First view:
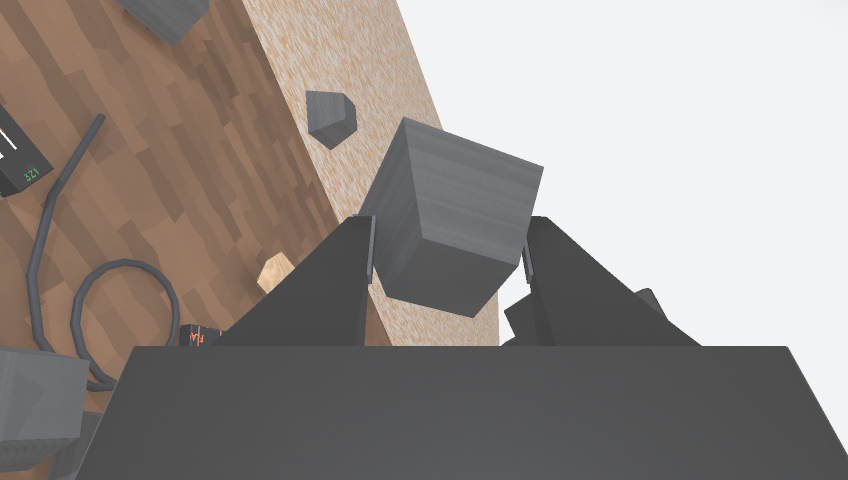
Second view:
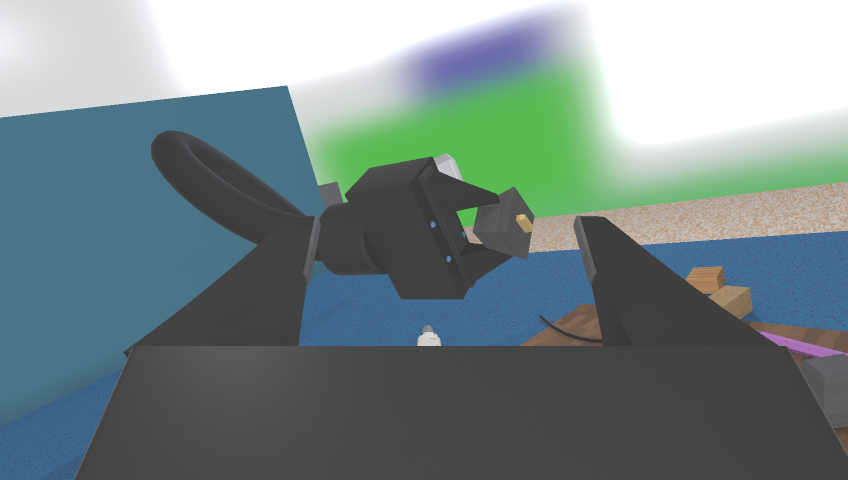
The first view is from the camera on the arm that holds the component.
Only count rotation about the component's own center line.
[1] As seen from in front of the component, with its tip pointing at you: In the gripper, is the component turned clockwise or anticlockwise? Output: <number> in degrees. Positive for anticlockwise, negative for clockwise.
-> 23
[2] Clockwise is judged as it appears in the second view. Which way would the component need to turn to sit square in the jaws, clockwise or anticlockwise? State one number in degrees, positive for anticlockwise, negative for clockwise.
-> -23
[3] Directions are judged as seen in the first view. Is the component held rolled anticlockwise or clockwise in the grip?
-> Clockwise
